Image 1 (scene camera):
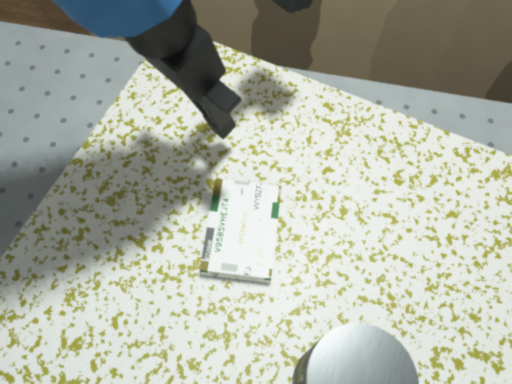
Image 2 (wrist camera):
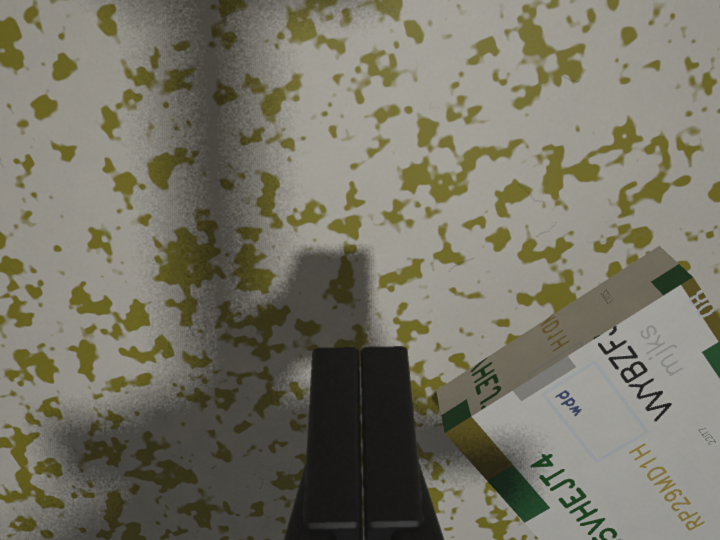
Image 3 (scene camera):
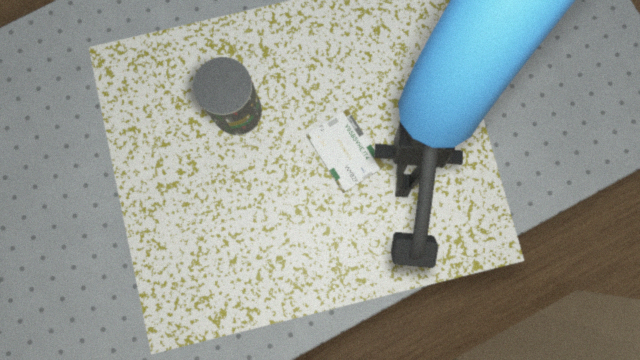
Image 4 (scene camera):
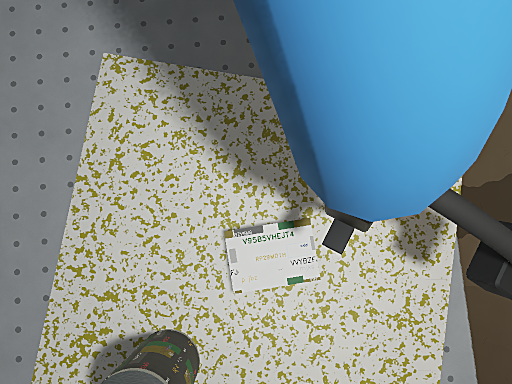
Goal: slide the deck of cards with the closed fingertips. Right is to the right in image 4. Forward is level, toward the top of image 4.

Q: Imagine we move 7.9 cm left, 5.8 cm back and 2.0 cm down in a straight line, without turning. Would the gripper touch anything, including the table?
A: No
